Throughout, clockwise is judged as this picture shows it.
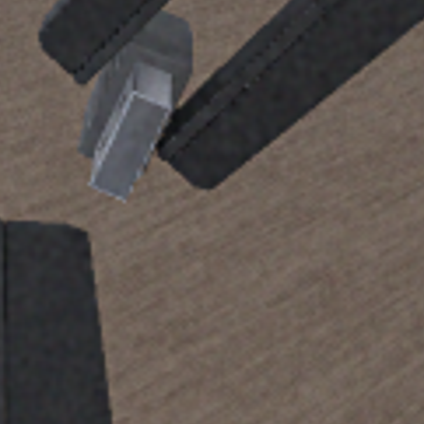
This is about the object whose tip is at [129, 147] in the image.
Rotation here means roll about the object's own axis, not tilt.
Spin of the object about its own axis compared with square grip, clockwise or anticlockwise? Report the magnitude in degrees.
20° anticlockwise
